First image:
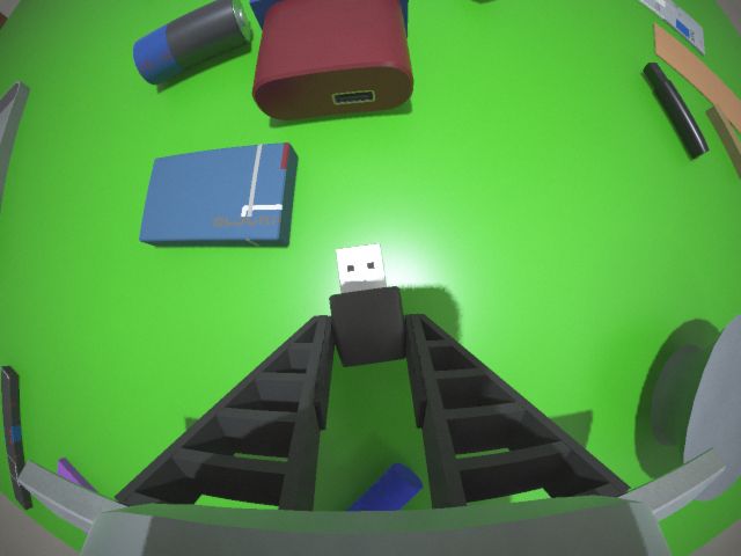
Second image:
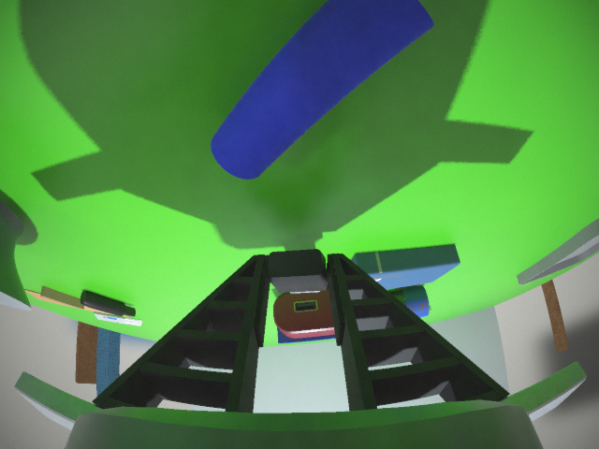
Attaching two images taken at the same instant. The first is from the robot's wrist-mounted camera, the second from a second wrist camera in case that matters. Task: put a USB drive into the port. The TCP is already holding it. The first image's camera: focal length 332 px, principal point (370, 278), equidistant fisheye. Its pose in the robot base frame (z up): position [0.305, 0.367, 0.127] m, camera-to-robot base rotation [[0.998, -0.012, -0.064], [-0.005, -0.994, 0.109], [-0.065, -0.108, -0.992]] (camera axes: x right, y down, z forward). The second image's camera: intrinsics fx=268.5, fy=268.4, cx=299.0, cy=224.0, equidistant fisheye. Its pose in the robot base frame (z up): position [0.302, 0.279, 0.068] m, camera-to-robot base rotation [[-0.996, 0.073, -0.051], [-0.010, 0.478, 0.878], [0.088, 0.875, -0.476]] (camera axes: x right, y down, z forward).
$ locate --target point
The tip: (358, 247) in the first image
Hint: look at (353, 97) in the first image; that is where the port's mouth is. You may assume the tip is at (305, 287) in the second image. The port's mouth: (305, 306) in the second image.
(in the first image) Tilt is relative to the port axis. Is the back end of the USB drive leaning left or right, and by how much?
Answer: Right, 5°
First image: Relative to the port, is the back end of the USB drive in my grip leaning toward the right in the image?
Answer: Yes
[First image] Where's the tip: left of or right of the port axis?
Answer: Left
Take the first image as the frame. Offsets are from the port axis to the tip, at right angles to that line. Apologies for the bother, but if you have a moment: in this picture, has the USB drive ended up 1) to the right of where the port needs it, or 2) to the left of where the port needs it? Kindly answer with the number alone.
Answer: 2
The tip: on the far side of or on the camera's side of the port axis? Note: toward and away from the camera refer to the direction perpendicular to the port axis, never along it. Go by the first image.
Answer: Camera's side
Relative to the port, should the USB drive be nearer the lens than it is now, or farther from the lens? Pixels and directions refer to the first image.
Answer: Farther
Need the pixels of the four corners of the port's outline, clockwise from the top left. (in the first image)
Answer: (333, 95), (372, 91), (373, 100), (336, 103)
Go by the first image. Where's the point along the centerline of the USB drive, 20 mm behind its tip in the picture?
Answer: (368, 321)
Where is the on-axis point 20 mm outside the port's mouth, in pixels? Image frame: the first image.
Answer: (355, 149)
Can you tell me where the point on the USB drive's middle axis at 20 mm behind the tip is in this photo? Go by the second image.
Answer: (299, 273)
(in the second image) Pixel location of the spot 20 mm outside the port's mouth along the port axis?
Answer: (305, 298)
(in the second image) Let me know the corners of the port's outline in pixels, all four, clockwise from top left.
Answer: (294, 303), (315, 301), (316, 309), (295, 311)
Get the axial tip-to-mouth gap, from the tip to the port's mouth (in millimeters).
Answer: 51
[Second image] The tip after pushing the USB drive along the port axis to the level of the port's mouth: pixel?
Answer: (306, 309)
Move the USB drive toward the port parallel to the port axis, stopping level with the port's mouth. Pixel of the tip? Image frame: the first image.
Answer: (351, 93)
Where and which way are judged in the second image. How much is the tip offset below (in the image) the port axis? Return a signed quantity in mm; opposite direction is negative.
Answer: 2
